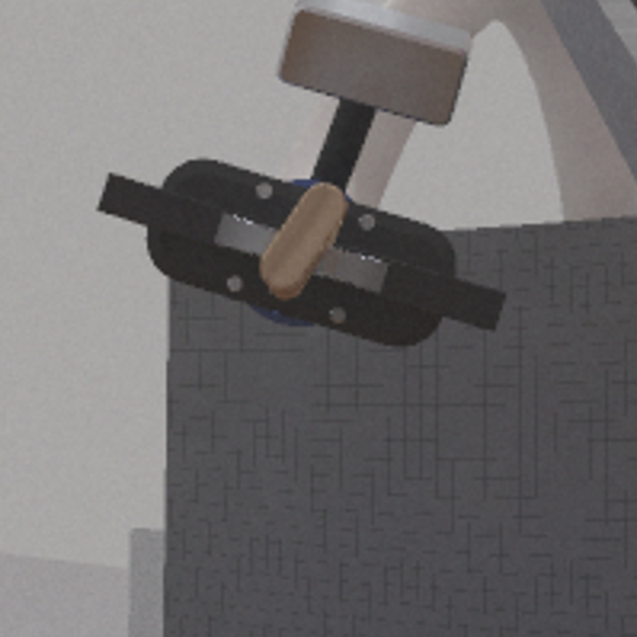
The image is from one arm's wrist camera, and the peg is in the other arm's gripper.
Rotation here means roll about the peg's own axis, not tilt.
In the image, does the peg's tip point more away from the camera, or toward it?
toward

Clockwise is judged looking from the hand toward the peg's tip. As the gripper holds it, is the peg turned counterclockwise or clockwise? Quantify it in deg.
16.6 degrees counterclockwise
